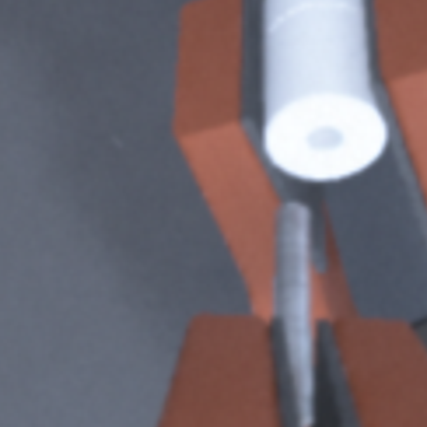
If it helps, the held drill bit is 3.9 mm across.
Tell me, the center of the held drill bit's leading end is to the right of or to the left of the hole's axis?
left
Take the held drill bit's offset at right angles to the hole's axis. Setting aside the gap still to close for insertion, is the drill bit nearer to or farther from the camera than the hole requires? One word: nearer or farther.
farther
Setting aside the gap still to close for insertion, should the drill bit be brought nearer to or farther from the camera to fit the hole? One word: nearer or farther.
nearer
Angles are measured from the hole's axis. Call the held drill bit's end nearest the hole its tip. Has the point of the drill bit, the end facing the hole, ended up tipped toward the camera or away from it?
Toward the camera
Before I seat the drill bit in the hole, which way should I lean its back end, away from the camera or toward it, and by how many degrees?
Toward the camera, by 8 degrees.
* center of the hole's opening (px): [324, 140]
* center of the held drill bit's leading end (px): [291, 210]
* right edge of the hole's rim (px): [344, 139]
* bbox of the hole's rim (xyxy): [305, 127, 344, 154]
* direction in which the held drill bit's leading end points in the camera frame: [0.07, -0.90, 0.44]
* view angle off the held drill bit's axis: 58 deg
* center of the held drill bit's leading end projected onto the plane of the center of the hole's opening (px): [290, 165]
